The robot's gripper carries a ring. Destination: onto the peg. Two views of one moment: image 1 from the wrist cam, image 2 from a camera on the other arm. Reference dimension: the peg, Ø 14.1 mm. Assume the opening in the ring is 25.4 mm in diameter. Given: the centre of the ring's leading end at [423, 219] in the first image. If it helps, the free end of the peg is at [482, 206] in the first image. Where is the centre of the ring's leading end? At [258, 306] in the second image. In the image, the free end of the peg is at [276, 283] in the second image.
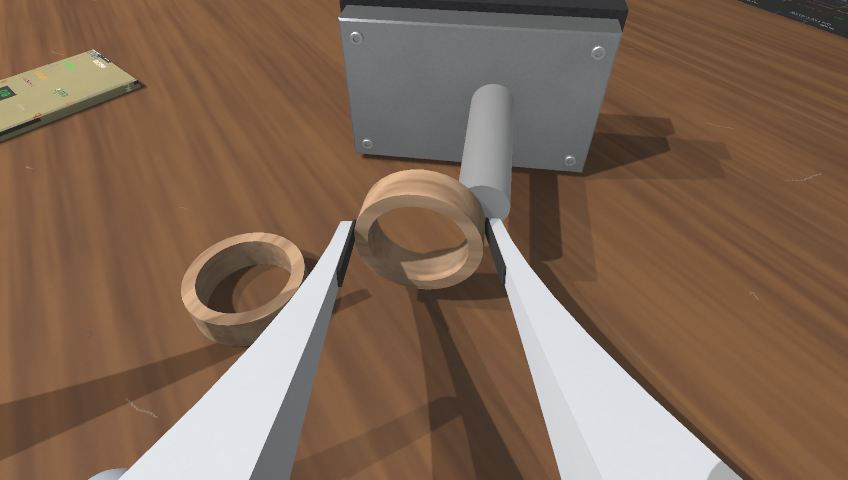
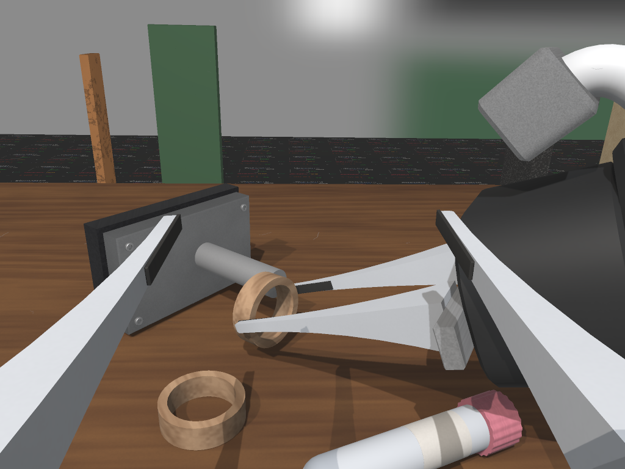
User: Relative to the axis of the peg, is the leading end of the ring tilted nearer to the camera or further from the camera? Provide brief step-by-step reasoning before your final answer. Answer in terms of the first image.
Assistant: Leading end at [423, 219]
10 mm back along its center line: [417, 245]
If it were straight, that would be at [417, 247]
The difference has a component of 1.2 px nearer to the camera
At about 2.71 px/mm, that's 1.2 / 2.71 = 0.4 mm
Its tail end leans asin(0.4 / 10) = 2° that way, so its leading end points further from the camera
So: further
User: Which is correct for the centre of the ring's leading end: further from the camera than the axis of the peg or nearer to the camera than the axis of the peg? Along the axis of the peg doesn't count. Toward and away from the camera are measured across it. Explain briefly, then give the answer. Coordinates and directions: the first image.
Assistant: The first image: leading end at [423, 219], peg at [482, 206]
The second image: leading end at [258, 306], peg at [276, 283]
Let g be the gap along the axis, d the offset away from the first image's camera, and s the offset to the right in the first image
s ≈ -14.6 mm
In the first image it looks 4.7 mm out along the axis: 0.67 g + 0.74 d + 0.07 s = 4.7
In the second image it looks 12.4 mm across the axis (down is positive): 0.86 d - 0.51 s = 12.4
Solving: g = 2.2 mm, d = 5.8 mm
So: further
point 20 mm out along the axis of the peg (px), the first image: [476, 265]
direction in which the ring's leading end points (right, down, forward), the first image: [0.15, -0.68, 0.71]
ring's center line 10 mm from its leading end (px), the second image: [274, 312]
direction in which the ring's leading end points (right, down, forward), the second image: [-0.79, -0.20, 0.58]
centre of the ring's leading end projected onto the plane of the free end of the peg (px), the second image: [255, 304]
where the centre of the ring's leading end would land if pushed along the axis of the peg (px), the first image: [424, 214]
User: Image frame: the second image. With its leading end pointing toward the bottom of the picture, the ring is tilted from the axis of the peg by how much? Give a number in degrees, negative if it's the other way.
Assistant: 2
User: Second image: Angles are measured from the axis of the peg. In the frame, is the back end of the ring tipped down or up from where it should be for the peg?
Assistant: up
